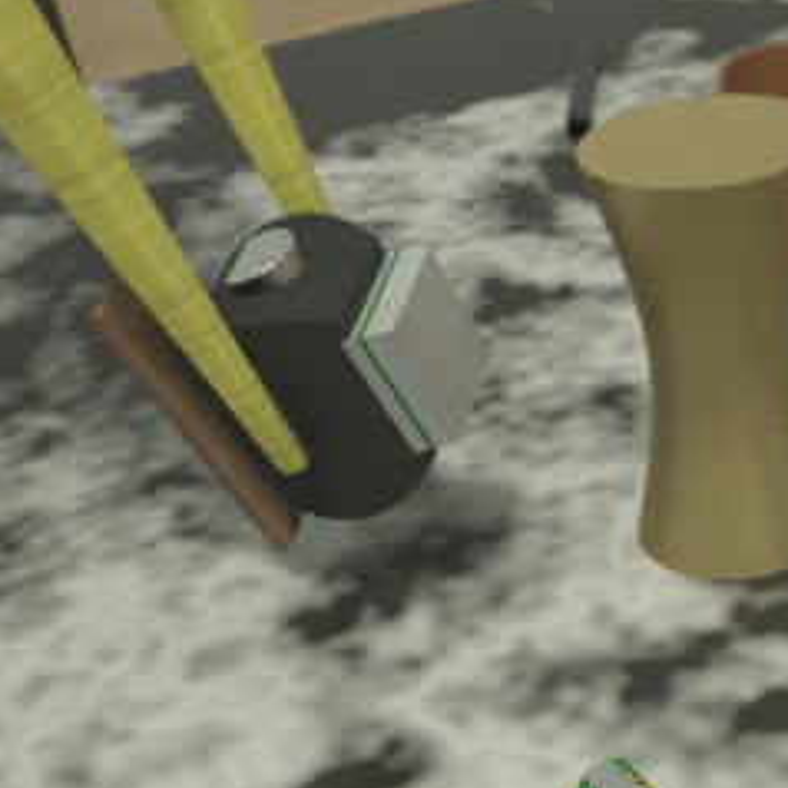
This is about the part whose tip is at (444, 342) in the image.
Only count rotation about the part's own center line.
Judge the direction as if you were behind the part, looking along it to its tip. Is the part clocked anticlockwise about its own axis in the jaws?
no
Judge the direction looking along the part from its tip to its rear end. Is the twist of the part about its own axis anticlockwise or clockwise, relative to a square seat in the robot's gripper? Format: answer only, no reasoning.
anticlockwise
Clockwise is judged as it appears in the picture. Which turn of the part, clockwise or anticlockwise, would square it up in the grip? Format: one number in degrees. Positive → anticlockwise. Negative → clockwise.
-9
